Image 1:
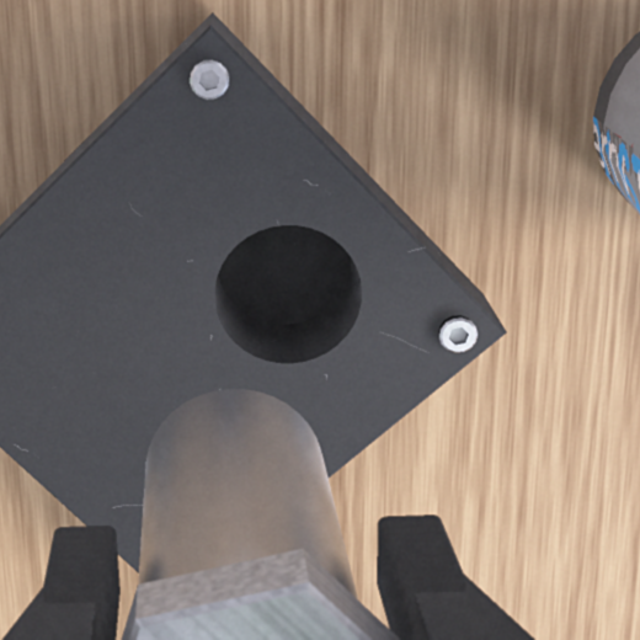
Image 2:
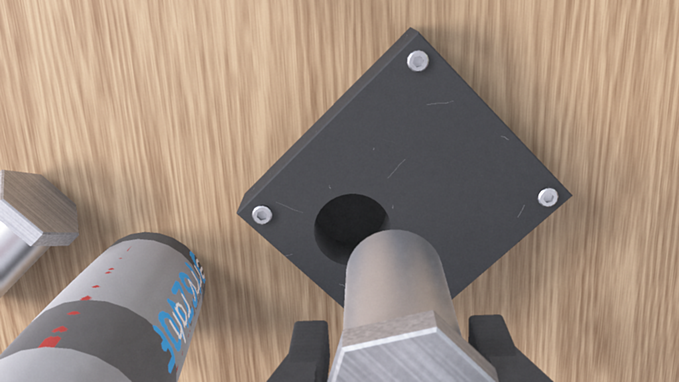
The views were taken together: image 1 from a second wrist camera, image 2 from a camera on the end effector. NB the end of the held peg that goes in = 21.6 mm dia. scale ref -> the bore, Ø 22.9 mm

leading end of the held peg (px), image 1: (234, 470)
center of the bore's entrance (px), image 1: (287, 295)
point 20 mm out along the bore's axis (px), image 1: (293, 342)
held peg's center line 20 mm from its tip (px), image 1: (242, 557)
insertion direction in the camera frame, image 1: [0.08, -0.32, 0.95]
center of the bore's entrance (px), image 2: (352, 230)
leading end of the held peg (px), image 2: (394, 274)
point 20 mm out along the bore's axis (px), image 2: (354, 258)
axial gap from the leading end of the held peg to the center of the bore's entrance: 0.0452 m
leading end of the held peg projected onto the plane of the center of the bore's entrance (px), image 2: (380, 207)
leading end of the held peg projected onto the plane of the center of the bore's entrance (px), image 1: (234, 337)

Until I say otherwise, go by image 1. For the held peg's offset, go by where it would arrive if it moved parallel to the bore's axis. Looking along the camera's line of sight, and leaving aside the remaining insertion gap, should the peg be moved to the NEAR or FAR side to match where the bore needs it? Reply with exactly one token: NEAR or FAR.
NEAR

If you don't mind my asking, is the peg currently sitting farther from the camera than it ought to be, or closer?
farther

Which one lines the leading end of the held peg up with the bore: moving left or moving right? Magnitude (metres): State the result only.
0.0087 m right

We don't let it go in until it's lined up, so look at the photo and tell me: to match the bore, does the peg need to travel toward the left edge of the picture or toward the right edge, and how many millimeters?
Toward the right edge, 8.7 mm

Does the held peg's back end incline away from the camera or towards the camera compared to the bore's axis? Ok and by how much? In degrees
0°

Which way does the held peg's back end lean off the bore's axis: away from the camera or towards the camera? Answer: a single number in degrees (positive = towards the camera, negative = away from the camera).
0

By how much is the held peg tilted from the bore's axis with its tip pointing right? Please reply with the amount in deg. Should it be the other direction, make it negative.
-2

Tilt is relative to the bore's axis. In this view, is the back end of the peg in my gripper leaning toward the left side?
No

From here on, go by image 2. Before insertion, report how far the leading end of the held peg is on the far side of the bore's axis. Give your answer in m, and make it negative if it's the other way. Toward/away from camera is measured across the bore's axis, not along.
-0.0061

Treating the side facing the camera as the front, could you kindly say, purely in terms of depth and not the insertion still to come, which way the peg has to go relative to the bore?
Toward the back
